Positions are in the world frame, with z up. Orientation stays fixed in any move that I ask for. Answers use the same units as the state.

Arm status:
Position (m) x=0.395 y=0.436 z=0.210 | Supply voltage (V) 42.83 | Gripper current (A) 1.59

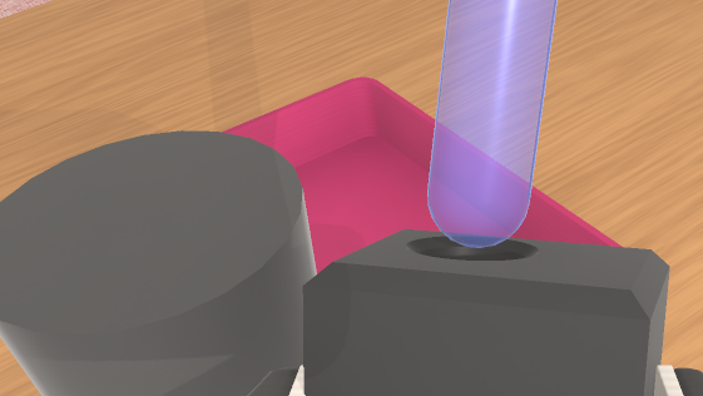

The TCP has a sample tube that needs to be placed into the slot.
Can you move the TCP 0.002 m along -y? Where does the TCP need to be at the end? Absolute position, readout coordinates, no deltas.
x=0.395 y=0.434 z=0.210
